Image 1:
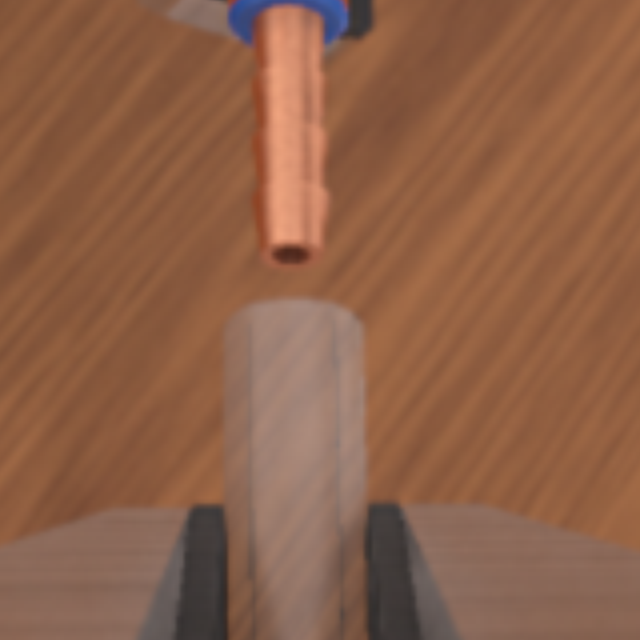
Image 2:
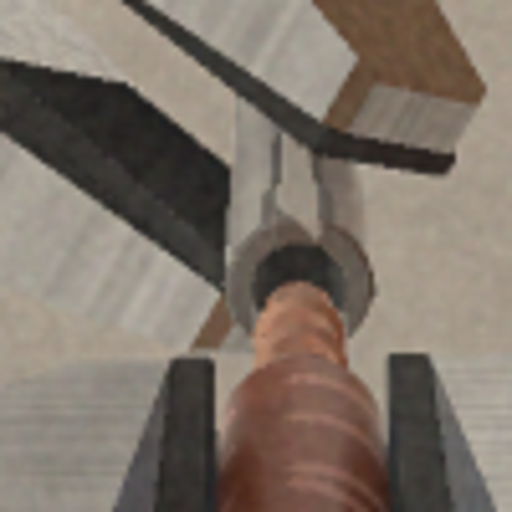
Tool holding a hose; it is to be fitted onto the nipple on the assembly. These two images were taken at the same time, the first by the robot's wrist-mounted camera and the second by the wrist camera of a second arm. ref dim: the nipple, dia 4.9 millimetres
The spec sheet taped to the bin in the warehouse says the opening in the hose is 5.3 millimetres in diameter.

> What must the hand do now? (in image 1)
It's lined up and straight, so guide it straight on.
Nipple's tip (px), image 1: [291, 255]
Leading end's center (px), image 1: [292, 325]
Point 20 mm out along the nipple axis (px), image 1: [296, 563]
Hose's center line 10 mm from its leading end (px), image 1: [295, 479]
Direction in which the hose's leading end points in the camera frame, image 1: [-0.01, -0.93, 0.37]
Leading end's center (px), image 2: [298, 287]
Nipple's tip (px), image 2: [299, 316]
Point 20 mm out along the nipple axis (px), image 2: [297, 208]
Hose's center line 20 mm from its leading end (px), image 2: [296, 186]
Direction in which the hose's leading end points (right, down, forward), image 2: [-0.01, 0.34, -0.94]
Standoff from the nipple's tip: 4.8 mm
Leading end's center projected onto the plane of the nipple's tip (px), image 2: [299, 316]
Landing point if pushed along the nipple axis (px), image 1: [291, 255]
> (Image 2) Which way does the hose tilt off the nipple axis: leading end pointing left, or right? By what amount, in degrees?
0.0°
